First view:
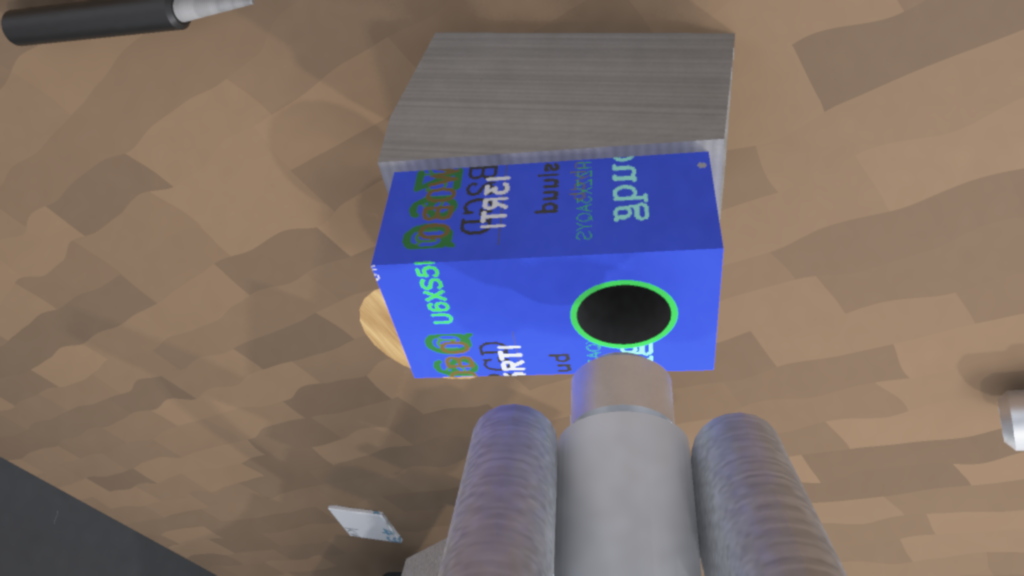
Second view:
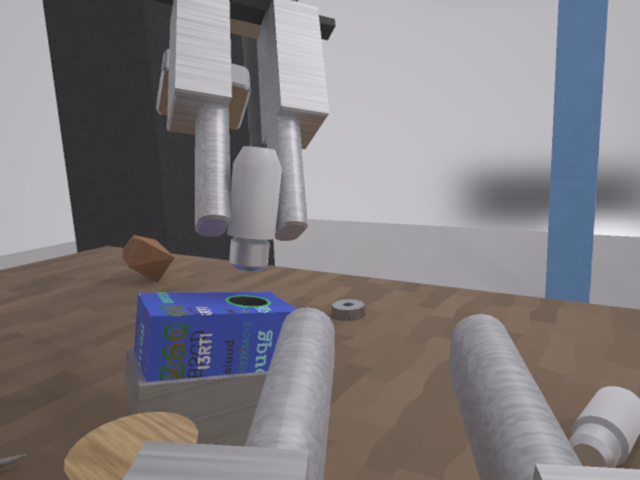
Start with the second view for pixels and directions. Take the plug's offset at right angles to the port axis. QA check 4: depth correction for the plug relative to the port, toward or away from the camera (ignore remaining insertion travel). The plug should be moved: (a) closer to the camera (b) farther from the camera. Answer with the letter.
a

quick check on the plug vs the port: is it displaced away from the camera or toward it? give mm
away from the camera, 1.6 mm

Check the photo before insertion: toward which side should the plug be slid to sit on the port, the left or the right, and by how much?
The right, 1.4 mm

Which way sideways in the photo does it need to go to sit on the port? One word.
right
